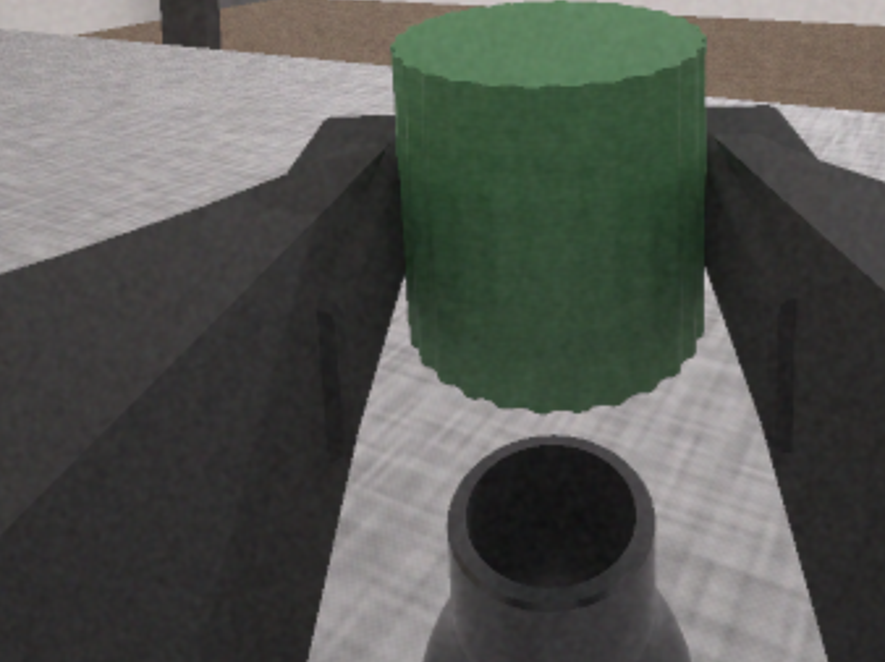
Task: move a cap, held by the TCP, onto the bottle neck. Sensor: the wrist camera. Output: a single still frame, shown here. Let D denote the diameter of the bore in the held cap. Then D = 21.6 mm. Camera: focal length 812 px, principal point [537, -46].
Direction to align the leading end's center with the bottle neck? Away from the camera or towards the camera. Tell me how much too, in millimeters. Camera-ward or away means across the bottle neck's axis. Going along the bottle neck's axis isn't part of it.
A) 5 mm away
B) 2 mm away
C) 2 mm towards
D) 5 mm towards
C
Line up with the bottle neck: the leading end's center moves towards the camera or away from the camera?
Towards
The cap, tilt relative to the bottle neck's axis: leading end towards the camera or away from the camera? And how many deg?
Away, 1 degree
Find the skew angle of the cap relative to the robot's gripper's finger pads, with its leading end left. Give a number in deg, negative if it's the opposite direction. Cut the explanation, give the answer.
0
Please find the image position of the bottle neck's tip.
[550, 509]
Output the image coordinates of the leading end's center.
[555, 307]
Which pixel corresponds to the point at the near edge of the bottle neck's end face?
[553, 608]
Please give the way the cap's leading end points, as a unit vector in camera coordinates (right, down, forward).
[0.03, 0.98, 0.17]
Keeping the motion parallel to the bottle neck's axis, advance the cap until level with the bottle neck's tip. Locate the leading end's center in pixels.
[561, 493]
